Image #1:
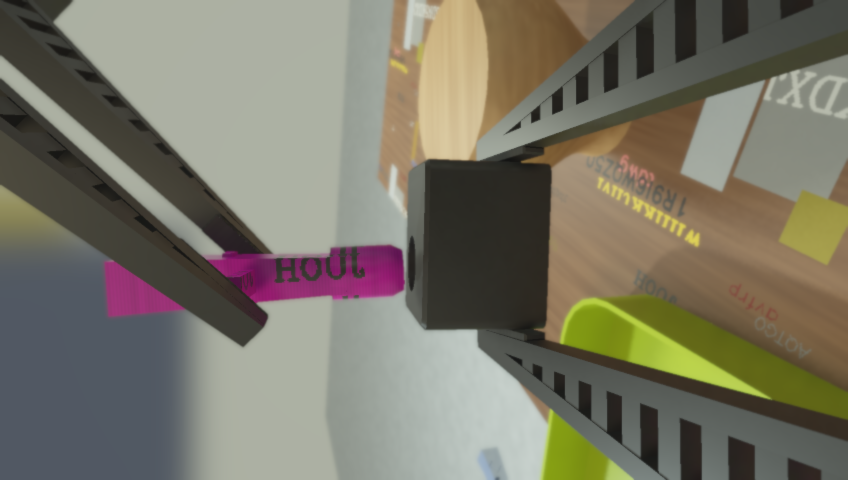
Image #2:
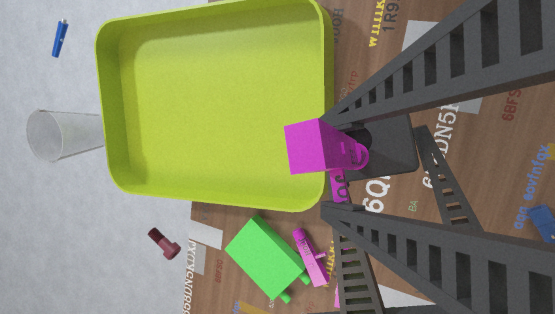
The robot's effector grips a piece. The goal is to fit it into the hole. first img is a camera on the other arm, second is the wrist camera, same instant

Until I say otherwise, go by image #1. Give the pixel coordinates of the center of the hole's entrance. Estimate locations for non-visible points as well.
(411, 263)
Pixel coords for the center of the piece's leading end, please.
(403, 269)
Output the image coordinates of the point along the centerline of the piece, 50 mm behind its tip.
(146, 283)
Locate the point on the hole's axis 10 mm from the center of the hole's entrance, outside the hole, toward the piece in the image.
(365, 263)
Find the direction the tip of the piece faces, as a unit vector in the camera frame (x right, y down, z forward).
[0.99, -0.05, 0.11]
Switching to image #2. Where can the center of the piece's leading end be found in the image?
(356, 156)
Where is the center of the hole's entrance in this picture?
(356, 140)
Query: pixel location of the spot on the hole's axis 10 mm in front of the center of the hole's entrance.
(352, 139)
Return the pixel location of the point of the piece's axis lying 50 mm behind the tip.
(309, 147)
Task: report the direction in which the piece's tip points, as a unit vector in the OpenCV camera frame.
[0.46, 0.05, 0.88]
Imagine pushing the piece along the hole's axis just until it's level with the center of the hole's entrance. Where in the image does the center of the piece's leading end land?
(358, 156)
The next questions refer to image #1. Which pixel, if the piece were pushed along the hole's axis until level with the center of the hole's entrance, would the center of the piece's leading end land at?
(415, 269)
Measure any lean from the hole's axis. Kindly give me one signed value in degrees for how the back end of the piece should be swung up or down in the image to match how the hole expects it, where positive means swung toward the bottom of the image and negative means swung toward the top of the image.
-3°
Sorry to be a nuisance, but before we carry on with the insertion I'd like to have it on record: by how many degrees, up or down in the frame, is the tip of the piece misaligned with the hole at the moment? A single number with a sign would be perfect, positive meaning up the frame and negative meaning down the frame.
+3°
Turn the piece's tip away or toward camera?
away
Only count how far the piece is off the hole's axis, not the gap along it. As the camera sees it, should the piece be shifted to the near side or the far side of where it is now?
the far side
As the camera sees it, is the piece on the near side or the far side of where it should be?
the near side
